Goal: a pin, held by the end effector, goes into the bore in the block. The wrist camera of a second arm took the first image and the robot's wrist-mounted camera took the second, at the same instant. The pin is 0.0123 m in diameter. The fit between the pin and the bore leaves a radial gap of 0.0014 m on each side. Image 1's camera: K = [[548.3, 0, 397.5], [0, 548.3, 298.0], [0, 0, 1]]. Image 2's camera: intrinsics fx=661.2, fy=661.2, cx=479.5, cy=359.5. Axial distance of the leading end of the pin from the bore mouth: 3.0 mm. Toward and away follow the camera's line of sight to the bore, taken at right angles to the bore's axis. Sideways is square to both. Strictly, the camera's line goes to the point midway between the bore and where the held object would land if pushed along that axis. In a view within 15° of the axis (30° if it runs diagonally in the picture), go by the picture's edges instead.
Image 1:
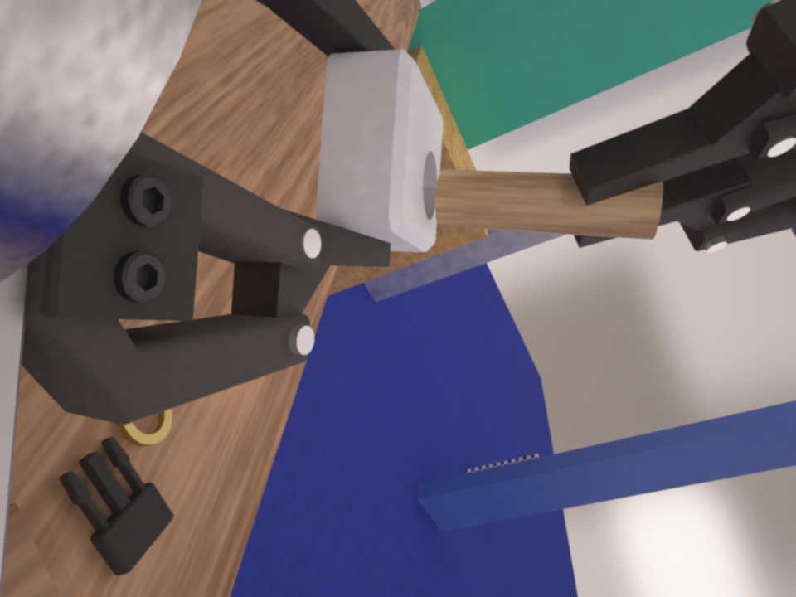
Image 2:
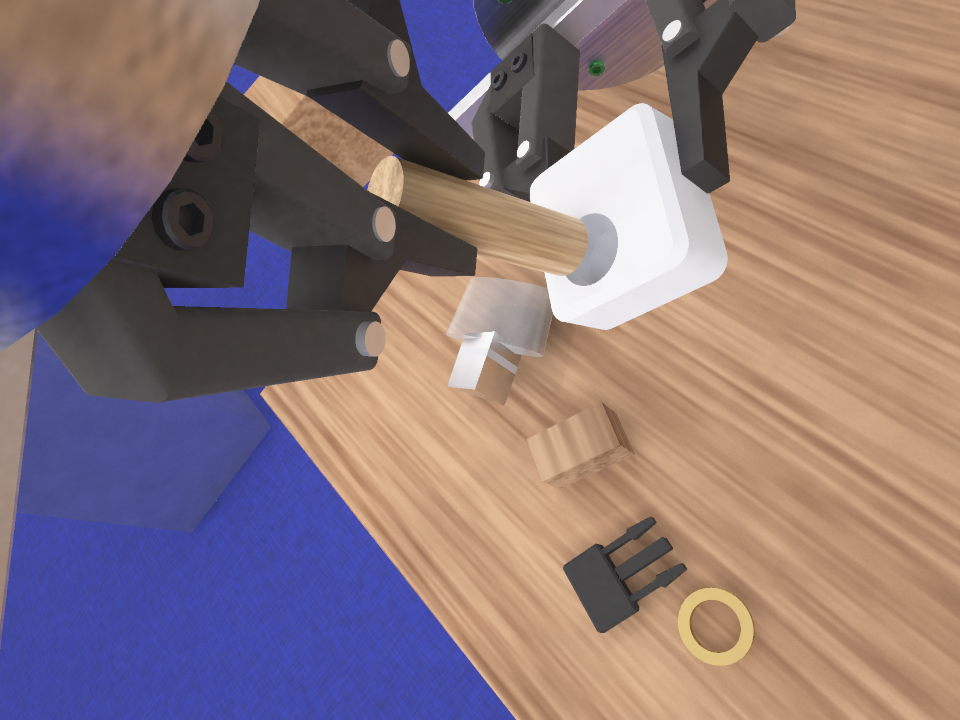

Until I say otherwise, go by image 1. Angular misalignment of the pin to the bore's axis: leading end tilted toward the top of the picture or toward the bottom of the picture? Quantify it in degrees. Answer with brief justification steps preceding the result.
Leading end at (441, 198)
30 mm back along its center line: (586, 205)
If it were straight, that would be at (586, 199)
The difference has a component of 5.6 px toward the bottom of the picture
At about 5.0 px/mm, that's 5.6 / 5.0 = 1.1 mm
Its tail end leans asin(1.1 / 30) = 2° that way, so its leading end points toward the top of the picture
So: up, 2°

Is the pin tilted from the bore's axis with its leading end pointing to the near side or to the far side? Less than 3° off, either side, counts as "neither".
neither

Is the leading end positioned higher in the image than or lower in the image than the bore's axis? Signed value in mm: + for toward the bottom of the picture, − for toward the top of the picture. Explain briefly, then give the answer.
Leading end at (441, 198), bore at (430, 185)
Gap along the axis ≈ 3.0 mm
Pushed straight in, it lands at (428, 198)
Its miss has a component of 12.5 px toward the bottom of the picture
Scale that way ≈ 4.6 px/mm
Offset = 12.5 / 4.6 = 2.7 mm
So: 2.7

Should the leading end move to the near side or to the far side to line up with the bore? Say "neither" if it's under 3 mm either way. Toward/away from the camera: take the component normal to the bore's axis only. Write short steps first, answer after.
Image 1: leading end at (441, 198), bore at (430, 185)
Image 2: leading end at (565, 246), bore at (588, 249)
Let g be the gap along the axis, d the offset away from image 1's camera, and s the offset downward in image 1
s ≈ 2.7 mm
In image 1 it looks 2.5 mm out along the axis: 0.98 g + 0.21 d = 2.5
In image 2 it looks 4.6 mm out along the axis: 0.67 g - 0.59 d + 0.45 s = 4.6
Solving: g = 3.0 mm, d = -2.3 mm
So: neither
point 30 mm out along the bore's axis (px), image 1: (571, 185)
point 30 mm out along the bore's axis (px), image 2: (478, 214)
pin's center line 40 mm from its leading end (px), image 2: (399, 197)
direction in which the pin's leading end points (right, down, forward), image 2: [0.78, 0.10, 0.62]
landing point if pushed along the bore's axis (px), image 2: (575, 249)
